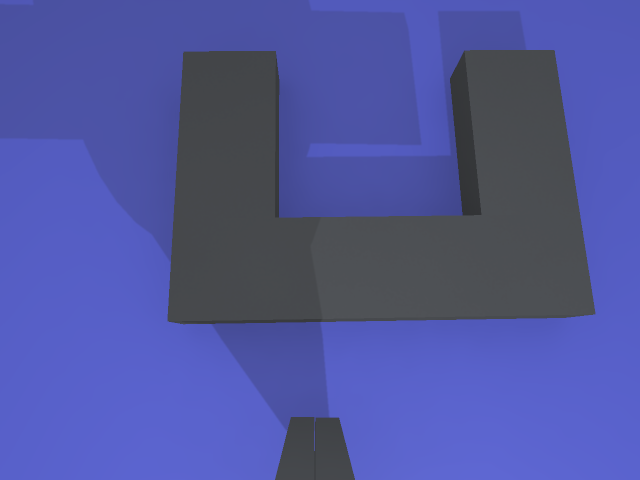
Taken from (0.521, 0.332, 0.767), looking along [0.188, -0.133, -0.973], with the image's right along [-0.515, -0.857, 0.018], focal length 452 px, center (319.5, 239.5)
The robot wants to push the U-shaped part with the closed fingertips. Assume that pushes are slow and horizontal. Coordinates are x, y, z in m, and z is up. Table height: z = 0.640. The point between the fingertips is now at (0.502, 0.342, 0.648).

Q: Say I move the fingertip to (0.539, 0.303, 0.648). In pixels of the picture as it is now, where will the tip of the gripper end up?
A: (367, 233)

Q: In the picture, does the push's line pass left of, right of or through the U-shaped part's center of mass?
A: Through it

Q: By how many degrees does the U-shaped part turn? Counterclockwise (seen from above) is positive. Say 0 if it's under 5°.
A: 0
